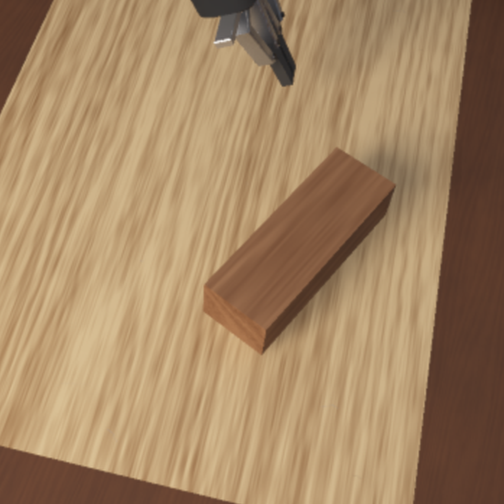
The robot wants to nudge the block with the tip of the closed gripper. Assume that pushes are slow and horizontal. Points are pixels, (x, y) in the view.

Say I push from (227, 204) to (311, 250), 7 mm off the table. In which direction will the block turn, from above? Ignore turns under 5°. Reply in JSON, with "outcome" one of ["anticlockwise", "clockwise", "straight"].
{"outcome": "clockwise"}
